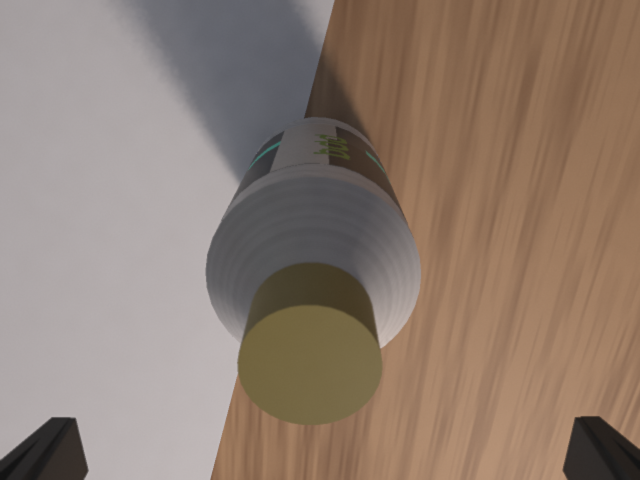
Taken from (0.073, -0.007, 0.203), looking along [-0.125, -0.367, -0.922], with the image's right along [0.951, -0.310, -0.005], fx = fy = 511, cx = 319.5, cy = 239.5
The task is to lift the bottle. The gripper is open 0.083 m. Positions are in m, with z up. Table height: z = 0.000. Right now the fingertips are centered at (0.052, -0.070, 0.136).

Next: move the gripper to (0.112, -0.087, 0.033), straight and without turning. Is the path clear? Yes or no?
No

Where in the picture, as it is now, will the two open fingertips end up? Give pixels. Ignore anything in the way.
(380, 220) and (614, 219)

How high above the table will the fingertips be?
0.033 m
